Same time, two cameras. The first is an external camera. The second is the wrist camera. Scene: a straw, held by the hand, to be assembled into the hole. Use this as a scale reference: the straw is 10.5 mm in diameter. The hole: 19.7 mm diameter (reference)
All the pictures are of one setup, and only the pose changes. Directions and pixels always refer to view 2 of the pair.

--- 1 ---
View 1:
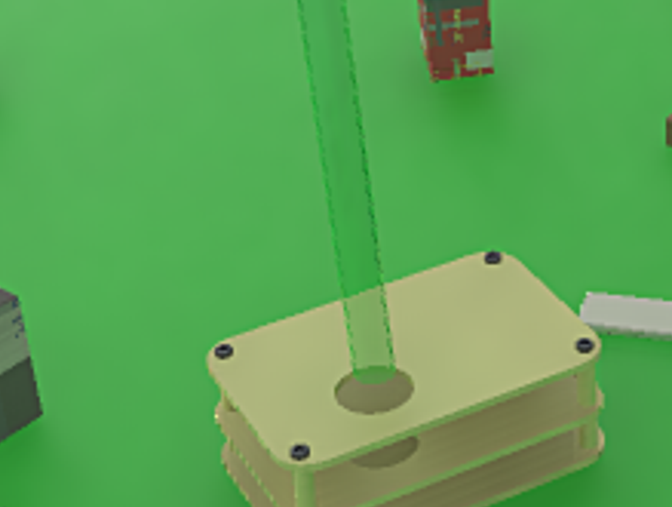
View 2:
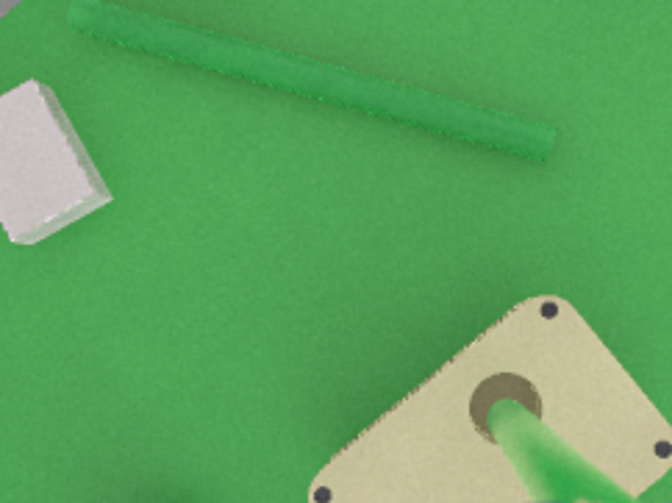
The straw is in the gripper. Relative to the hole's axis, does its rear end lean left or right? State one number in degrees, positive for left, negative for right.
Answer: -2
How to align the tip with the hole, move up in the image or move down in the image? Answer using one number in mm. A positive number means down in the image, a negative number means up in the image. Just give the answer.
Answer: -2.0
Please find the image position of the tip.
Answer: [507, 418]
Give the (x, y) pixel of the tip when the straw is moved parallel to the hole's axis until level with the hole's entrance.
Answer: [506, 417]
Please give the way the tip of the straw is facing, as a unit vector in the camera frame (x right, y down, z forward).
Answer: [-0.03, 0.01, 1.00]

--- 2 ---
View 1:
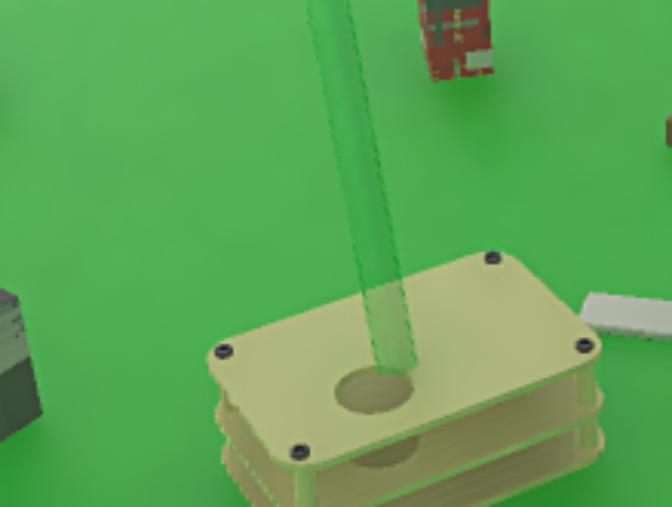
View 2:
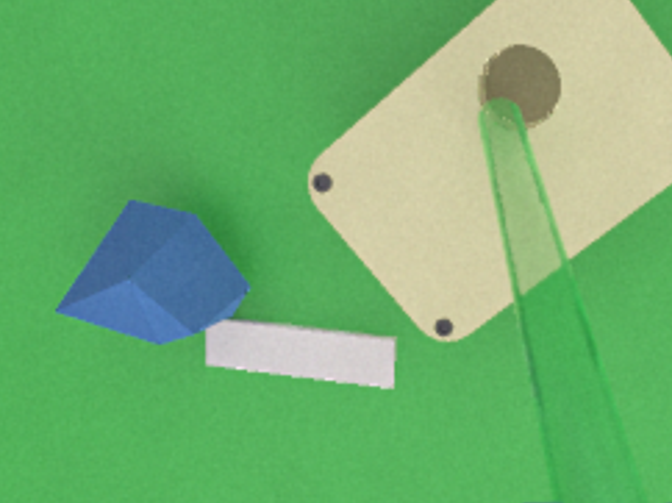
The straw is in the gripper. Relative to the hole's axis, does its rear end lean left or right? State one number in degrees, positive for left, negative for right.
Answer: -10
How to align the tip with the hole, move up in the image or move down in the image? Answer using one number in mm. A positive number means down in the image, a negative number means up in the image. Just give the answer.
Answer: -7.1
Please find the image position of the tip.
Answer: [499, 119]
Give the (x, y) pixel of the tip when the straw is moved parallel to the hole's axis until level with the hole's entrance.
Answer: [500, 118]
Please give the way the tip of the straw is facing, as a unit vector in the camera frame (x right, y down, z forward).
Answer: [-0.05, -0.55, 0.83]

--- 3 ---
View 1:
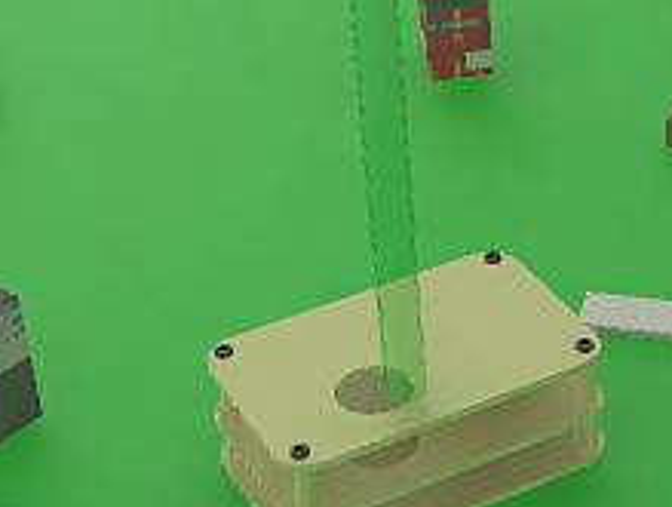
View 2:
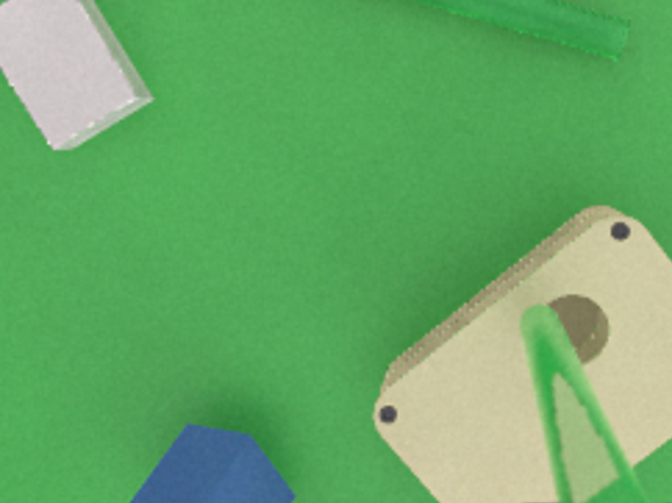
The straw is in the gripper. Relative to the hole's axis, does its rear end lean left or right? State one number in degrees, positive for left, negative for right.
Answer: +1
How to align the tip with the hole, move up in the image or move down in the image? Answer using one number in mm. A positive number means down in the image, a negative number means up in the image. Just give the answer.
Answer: +2.4
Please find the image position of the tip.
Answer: [539, 324]
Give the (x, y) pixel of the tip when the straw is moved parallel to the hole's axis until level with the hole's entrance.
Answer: [538, 322]
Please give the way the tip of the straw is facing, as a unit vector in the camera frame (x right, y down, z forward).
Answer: [0.03, -0.18, 0.98]

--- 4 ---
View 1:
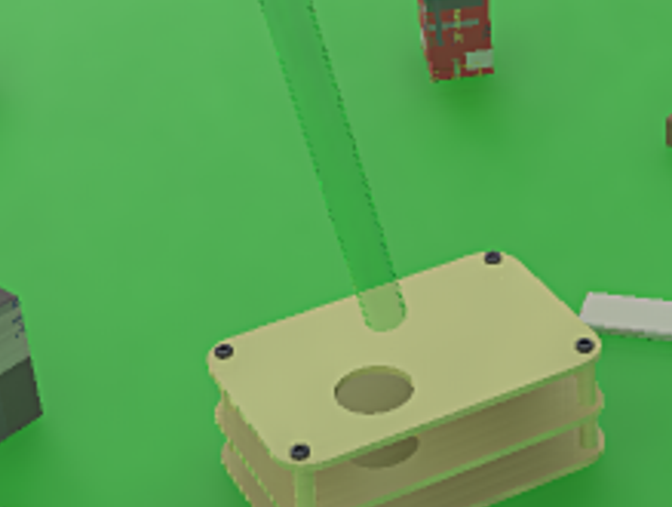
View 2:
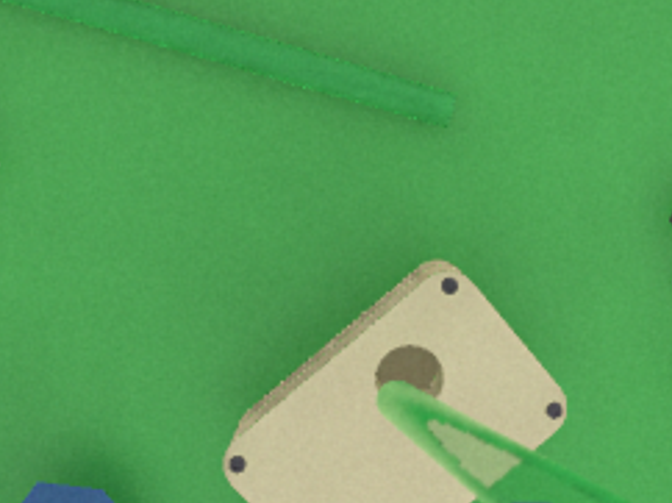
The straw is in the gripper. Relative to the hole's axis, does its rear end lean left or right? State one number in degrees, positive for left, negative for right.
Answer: -7
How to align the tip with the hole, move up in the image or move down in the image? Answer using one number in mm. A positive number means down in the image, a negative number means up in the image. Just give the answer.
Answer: -0.2
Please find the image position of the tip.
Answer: [396, 400]
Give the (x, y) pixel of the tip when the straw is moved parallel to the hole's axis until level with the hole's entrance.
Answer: [392, 380]
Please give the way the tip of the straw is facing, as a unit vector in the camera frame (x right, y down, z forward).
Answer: [-0.24, -0.03, 0.97]
